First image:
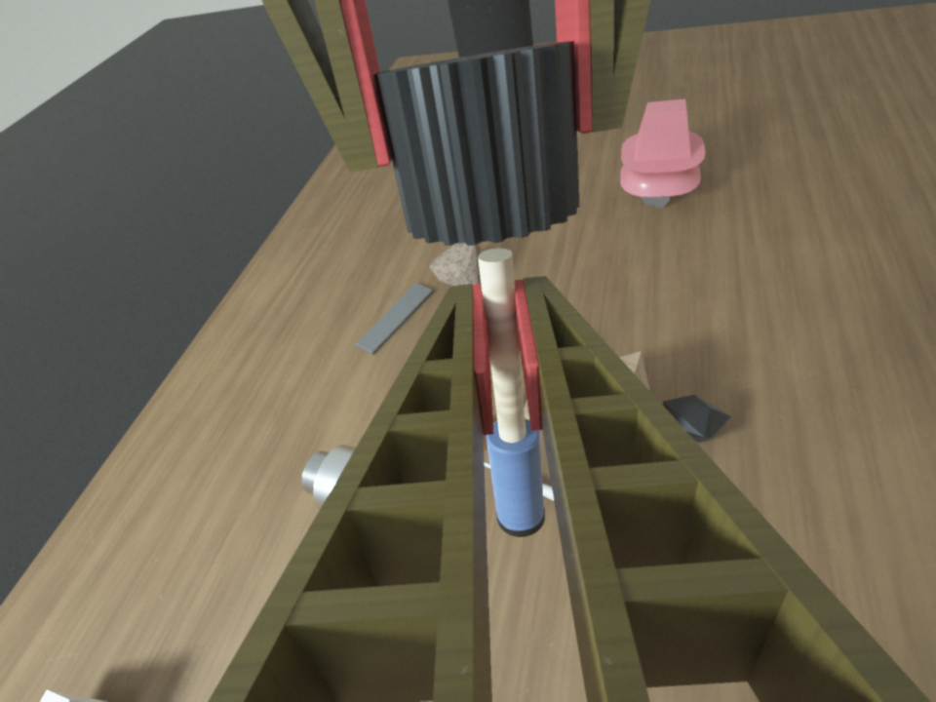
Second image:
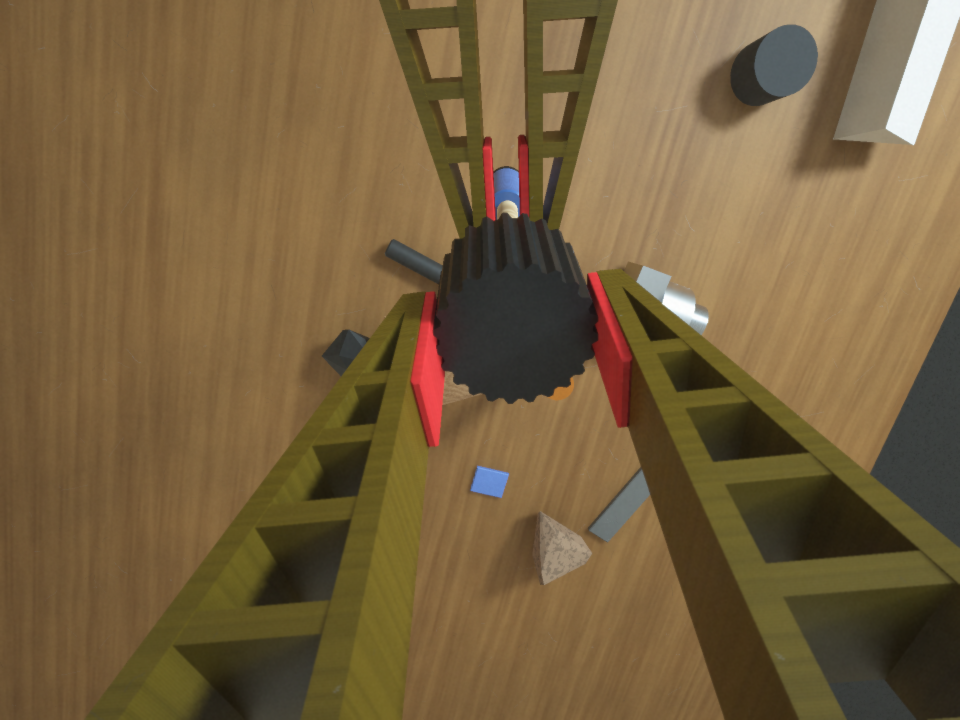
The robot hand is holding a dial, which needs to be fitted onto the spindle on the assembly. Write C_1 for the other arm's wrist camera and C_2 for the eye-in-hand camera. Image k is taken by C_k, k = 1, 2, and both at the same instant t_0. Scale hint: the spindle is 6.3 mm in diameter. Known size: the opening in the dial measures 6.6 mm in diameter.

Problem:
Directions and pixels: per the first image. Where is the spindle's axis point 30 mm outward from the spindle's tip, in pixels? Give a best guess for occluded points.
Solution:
(476, 71)
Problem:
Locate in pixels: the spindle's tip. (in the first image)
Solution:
(495, 255)
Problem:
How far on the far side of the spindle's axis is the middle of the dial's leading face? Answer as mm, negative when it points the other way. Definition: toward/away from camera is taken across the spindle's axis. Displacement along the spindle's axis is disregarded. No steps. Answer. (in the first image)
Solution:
-0.6
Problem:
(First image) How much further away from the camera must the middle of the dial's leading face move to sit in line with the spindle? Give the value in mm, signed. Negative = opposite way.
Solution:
0.6
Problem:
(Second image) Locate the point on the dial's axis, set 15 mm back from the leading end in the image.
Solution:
(513, 314)
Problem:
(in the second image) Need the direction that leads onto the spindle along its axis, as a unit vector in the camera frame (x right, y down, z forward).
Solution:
[0.02, -0.54, 0.84]
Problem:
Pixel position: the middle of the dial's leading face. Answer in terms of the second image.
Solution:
(509, 280)
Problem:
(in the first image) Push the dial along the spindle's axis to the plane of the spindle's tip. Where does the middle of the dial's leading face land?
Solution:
(496, 256)
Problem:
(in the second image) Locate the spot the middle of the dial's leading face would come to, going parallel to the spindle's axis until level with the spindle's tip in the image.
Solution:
(509, 266)
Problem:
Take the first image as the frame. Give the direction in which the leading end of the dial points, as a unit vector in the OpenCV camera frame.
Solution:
[0.14, 0.84, 0.52]
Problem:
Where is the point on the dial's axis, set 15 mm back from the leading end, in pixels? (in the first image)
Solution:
(480, 121)
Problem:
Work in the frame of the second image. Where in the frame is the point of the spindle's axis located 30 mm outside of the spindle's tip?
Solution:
(512, 332)
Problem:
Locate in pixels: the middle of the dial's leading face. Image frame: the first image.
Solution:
(492, 214)
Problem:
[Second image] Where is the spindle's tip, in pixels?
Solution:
(509, 268)
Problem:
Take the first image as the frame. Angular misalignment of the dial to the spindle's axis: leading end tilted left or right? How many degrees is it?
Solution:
2° right
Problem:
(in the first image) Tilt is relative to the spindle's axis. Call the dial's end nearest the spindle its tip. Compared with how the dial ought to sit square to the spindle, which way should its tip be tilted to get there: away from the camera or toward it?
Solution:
Away from the camera
